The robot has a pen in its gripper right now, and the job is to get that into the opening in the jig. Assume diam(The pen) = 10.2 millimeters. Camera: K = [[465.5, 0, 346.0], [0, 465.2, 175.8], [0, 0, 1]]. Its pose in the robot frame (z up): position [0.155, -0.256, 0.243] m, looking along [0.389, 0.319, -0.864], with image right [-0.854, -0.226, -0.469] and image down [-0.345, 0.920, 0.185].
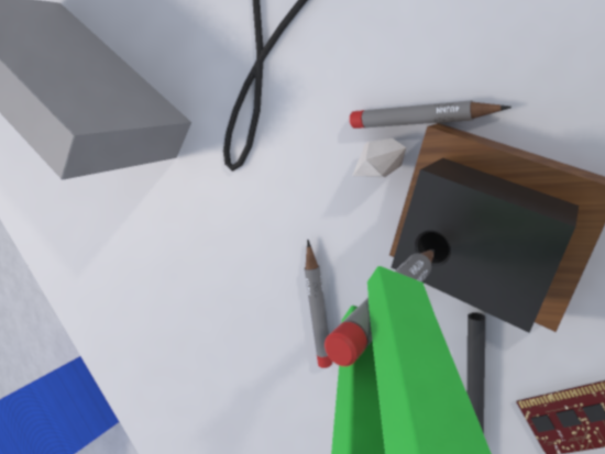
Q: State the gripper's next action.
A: It's lined up and straight, so guide it straight in.
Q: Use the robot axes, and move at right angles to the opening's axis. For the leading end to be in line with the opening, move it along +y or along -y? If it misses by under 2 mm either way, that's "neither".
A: neither
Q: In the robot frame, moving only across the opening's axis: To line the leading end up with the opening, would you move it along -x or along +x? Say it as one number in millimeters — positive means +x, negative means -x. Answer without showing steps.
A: +1
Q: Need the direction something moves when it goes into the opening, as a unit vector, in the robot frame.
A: [0.00, 0.00, -1.00]
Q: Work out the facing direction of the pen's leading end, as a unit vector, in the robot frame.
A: [0.00, 0.00, -1.00]
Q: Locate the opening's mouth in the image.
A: x=432, y=248
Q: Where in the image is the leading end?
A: x=433, y=250
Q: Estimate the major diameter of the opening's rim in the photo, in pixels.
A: 34
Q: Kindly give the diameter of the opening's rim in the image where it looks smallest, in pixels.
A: 29
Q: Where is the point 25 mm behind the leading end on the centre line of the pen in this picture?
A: x=414, y=271
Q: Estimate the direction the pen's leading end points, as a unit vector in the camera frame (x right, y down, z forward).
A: [0.47, -0.19, 0.86]
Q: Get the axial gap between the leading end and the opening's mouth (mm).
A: 0
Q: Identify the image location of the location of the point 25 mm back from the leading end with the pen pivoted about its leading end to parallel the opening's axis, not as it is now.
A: x=413, y=270
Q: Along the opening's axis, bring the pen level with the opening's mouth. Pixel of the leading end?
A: x=433, y=250
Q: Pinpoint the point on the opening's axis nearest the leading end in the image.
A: x=432, y=248
